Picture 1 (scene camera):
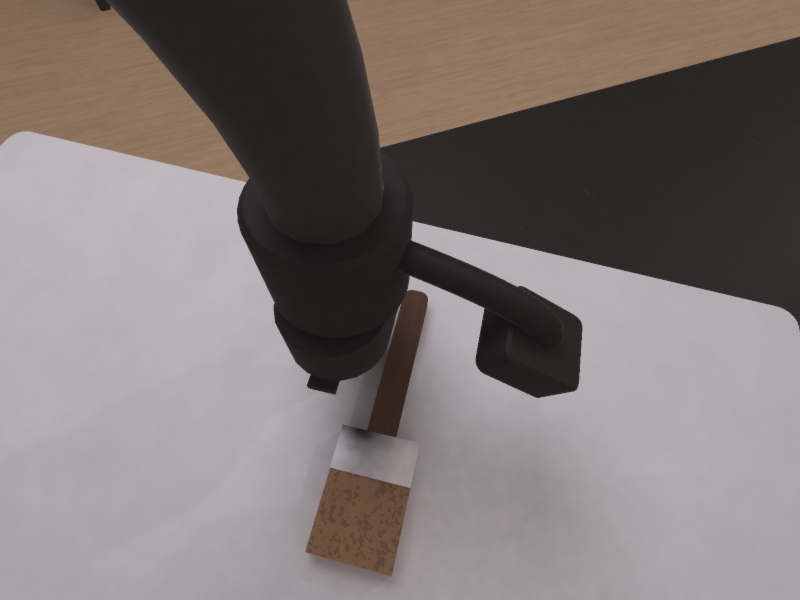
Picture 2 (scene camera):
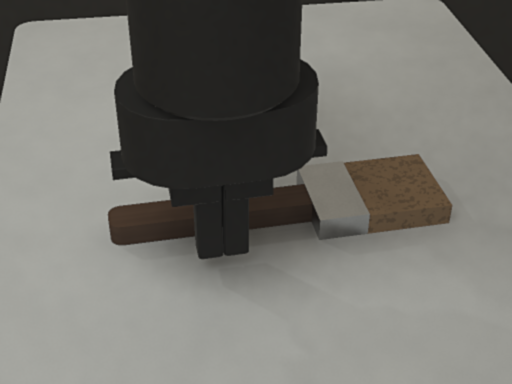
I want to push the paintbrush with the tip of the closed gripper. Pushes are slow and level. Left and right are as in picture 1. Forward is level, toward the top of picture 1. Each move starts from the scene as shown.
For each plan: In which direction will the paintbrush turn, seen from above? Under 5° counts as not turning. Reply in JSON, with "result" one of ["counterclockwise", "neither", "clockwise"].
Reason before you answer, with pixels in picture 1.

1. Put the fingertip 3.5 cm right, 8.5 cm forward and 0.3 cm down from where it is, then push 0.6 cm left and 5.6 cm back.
Center of mass: (380, 438)
Path: (405, 250) to (396, 314)
The line of the push goes through the center of mass.
That leaves almost no lever to turn it.
Answer: {"result": "neither"}

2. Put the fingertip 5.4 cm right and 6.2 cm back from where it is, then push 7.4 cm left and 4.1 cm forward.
Center of mass: (380, 438)
Path: (438, 442) to (323, 378)
Looking along the push, its line passes 1.5 cm right of the center of mass.
Pushing on the right turns it counterclockwise.
Answer: {"result": "counterclockwise"}

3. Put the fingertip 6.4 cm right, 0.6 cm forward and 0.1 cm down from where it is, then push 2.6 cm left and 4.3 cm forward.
Center of mass: (380, 438)
Path: (447, 343) to (408, 289)
Looking along the push, its line passes 7.2 cm right of the center of mass.
Pushing on the right turns it counterclockwise.
Answer: {"result": "counterclockwise"}

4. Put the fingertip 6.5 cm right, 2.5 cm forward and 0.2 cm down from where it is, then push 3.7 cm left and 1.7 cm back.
Center of mass: (380, 438)
Path: (447, 318) to (395, 340)
Looking along the push, its line passes 5.7 cm right of the center of mass.
Pushing on the right turns it counterclockwise.
Answer: {"result": "counterclockwise"}

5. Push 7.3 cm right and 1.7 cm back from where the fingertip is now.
Center of mass: (380, 438)
Path: (355, 349) to (463, 374)
Looking along the push, its line passes 5.3 cm left of the center of mass.
Pushing on the left turns it clockwise.
Answer: {"result": "clockwise"}
